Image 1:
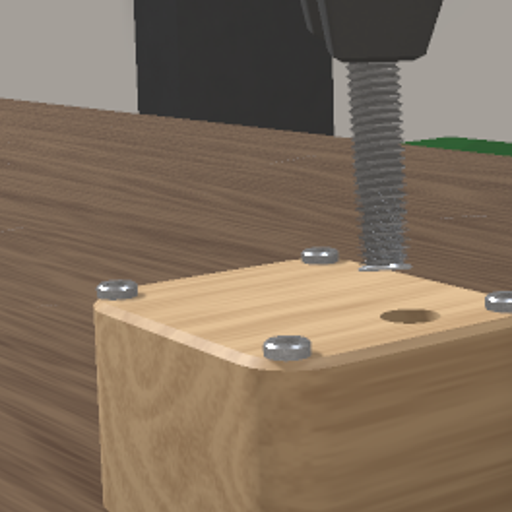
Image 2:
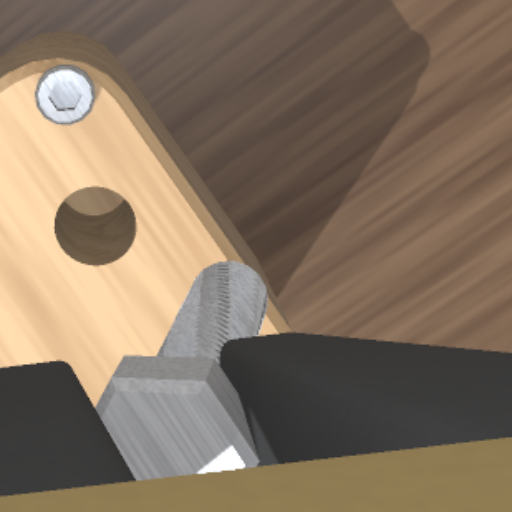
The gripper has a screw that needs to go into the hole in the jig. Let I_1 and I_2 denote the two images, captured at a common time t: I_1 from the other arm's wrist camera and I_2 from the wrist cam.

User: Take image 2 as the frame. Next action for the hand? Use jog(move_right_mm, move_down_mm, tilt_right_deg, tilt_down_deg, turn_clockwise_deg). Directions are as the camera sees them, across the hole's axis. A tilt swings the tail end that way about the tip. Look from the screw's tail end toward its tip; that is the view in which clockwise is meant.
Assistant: jog(-14.2, -4.5, 13, -2, 0)
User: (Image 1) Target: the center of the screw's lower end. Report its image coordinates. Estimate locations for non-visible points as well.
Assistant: [385, 270]
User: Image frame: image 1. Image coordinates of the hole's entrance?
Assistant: [410, 316]
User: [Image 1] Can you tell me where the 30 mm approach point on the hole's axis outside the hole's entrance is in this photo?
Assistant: [408, 120]
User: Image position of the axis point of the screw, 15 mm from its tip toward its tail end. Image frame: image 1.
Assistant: [378, 165]
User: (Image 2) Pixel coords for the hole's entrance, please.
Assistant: [95, 226]
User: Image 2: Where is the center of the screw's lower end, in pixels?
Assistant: [230, 295]
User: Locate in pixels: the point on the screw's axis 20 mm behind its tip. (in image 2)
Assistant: [203, 360]
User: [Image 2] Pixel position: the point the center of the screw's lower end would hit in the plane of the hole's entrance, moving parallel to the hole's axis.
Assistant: [220, 269]
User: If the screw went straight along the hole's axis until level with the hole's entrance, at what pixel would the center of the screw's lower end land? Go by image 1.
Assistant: [386, 340]
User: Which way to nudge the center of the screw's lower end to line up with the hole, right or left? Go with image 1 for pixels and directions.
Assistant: Right
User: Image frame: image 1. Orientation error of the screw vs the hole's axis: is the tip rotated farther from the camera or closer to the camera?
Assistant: Closer
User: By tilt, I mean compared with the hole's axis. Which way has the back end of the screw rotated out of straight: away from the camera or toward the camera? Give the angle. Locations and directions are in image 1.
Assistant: Away from the camera, 13°
